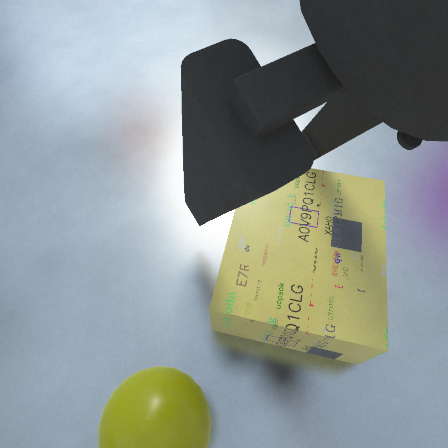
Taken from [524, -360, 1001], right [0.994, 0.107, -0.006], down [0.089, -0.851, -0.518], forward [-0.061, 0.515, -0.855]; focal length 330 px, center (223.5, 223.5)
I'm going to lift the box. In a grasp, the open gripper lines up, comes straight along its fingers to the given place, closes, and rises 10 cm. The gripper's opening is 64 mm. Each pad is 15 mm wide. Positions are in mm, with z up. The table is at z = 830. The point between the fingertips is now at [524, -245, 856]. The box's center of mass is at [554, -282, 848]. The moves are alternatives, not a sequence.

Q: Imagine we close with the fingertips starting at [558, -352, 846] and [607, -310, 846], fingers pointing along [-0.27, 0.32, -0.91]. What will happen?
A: A finger catches its edge, and pushes it aside.

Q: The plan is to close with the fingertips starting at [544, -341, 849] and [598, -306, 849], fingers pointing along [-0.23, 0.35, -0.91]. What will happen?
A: It slips out as the fingers close.

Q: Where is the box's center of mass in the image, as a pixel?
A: [299, 254]
